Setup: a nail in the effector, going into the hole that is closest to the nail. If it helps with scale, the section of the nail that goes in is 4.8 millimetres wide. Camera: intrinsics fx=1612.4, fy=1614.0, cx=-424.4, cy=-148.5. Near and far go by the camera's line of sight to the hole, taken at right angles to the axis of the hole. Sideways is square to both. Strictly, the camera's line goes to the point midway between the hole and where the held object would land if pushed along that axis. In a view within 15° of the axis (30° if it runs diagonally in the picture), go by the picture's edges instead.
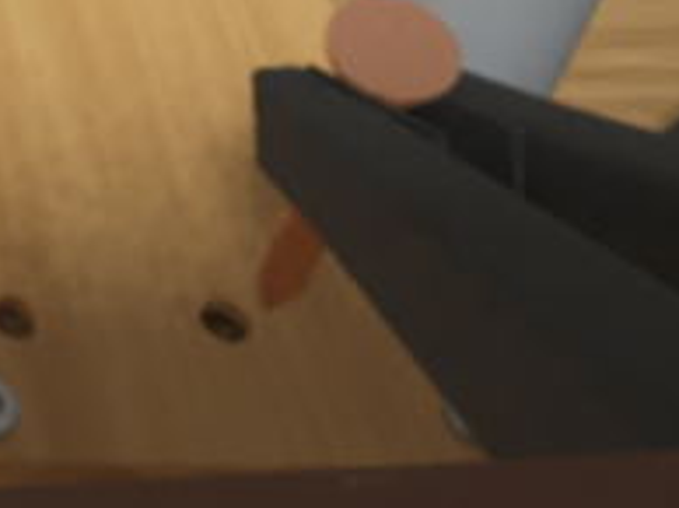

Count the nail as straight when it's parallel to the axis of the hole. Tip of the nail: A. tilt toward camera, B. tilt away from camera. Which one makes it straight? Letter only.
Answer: A

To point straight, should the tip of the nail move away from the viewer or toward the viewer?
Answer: toward

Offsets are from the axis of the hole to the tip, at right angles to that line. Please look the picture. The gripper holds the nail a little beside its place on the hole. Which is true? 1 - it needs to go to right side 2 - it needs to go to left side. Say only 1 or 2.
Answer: 2

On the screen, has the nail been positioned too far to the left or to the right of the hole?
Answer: It has been positioned too far to the right.
